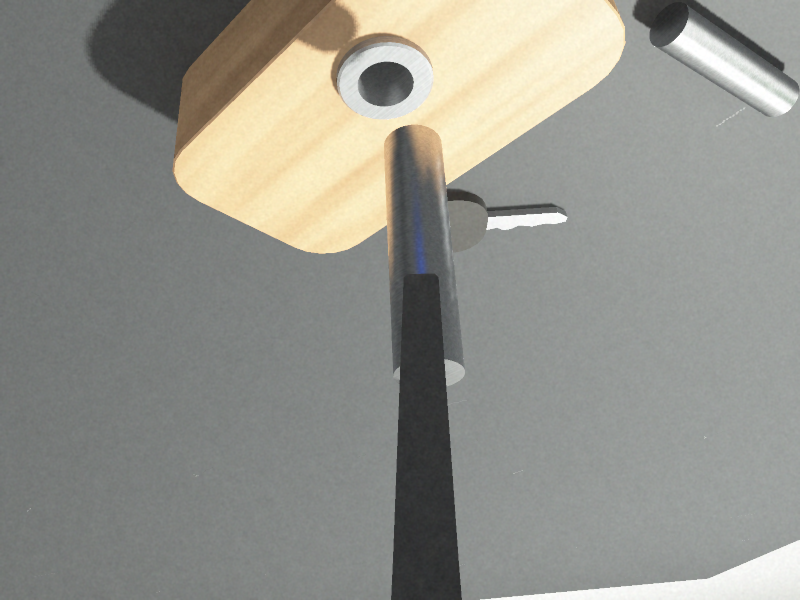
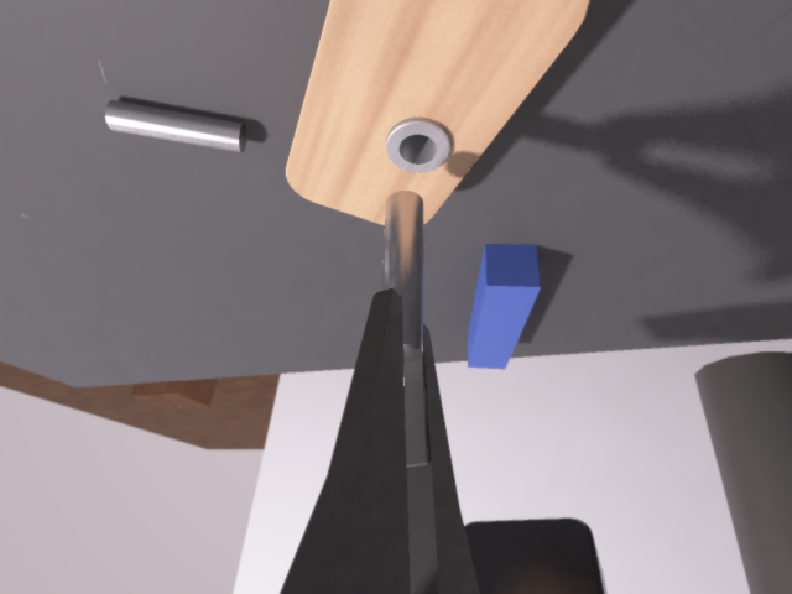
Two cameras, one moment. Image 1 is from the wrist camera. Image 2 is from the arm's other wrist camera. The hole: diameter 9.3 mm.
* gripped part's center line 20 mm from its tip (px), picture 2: (402, 274)
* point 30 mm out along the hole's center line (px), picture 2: (410, 248)
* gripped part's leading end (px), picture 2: (404, 203)

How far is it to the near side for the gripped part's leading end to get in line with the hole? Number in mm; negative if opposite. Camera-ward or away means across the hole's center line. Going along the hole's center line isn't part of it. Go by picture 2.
2.5

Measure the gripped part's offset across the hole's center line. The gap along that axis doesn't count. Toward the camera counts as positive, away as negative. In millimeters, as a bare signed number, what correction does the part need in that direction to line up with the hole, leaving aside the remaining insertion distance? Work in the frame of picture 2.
2.5
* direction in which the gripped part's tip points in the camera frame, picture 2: [0.04, -0.86, 0.50]
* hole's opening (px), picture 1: (385, 84)
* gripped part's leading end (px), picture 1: (412, 146)
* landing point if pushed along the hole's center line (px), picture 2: (409, 157)

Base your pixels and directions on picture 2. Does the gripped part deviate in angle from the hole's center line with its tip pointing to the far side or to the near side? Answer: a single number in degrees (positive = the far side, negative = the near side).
1
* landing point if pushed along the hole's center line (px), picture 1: (403, 76)
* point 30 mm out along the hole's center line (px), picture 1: (402, 229)

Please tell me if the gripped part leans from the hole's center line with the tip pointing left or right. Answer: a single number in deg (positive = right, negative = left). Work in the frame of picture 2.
-2
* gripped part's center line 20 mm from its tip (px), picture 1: (420, 253)

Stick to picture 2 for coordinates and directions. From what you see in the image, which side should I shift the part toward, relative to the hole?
The right

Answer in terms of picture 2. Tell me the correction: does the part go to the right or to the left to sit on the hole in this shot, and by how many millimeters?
To the right, 2.0 millimeters
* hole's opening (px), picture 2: (417, 149)

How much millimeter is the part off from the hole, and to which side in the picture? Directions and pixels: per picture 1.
3.0 mm to the right

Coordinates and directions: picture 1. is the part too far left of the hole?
no
